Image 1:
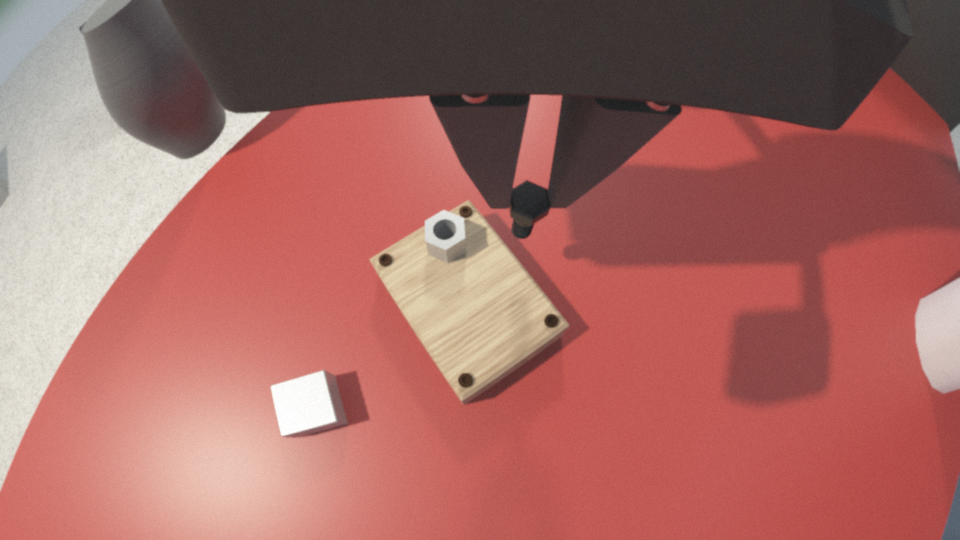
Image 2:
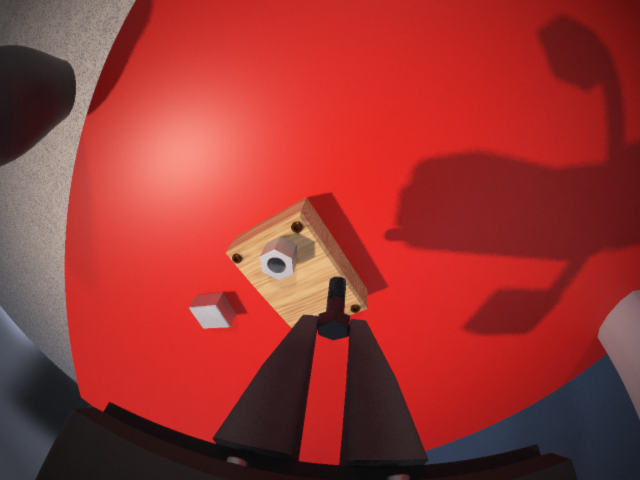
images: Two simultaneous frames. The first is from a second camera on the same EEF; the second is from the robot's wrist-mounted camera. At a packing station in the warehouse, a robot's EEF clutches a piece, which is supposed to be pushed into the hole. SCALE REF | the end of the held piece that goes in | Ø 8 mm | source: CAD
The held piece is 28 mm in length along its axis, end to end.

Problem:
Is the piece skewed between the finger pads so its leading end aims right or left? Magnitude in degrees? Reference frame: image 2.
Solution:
0°
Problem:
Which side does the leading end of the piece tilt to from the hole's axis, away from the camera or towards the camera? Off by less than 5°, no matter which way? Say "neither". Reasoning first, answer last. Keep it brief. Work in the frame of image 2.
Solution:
Leading end at [337, 281]
20 mm back along its center line: [334, 316]
If it were straight, that would be at [334, 312]
The difference has a component of 4.4 px away from the camera
At about 1.73 px/mm, that's 4.4 / 1.73 = 2.5 mm
Its rear end leans asin(2.5 / 20) = 7° that way, so its leading end points towards the camera
Answer: towards
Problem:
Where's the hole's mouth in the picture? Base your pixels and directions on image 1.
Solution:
[444, 229]
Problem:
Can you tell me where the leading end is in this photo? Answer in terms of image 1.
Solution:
[521, 229]
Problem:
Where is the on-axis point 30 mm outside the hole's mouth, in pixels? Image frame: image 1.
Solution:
[437, 185]
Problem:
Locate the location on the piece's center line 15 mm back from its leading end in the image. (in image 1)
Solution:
[525, 214]
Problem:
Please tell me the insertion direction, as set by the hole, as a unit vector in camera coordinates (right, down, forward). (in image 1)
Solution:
[0.00, 0.40, 0.92]
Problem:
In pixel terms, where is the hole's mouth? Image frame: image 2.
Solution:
[276, 265]
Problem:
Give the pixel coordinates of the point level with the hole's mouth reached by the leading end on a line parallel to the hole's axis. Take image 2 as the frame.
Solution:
[338, 276]
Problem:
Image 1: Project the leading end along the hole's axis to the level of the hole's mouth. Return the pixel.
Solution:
[520, 234]
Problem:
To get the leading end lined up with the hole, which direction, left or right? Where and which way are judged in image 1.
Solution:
left
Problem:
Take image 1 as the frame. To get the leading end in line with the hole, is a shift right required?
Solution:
no
